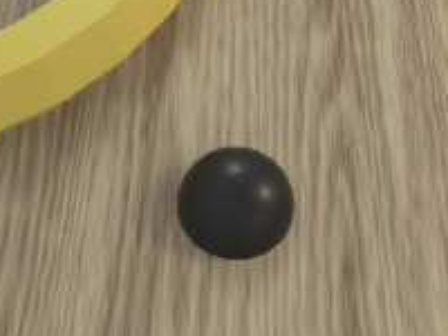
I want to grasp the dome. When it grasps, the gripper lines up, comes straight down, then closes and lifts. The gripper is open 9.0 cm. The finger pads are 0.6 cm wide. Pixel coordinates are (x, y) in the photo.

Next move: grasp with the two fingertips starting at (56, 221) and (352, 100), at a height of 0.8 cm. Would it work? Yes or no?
No
